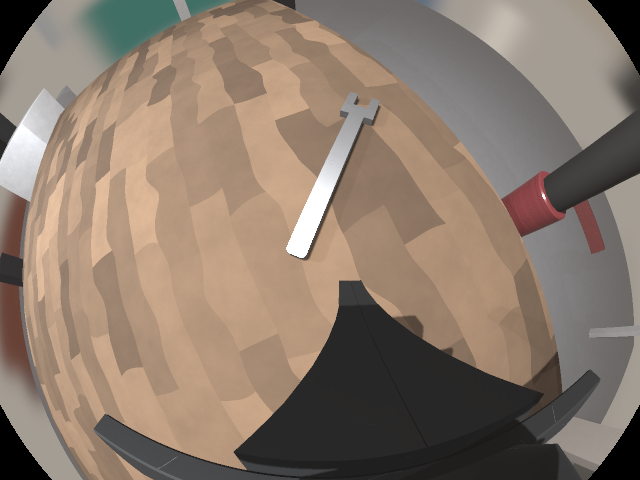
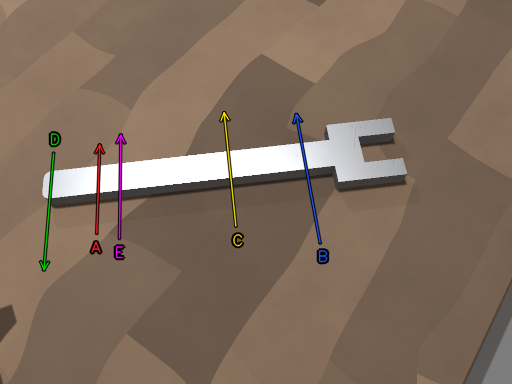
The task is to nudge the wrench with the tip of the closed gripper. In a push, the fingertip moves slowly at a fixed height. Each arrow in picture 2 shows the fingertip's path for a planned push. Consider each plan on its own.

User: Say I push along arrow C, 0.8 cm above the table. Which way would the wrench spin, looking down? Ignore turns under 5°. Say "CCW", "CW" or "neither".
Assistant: CW

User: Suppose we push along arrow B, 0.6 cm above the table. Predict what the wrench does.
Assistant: It slides, and turns counterclockwise by about 25° (seen from above).

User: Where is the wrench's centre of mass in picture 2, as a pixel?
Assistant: [240, 167]
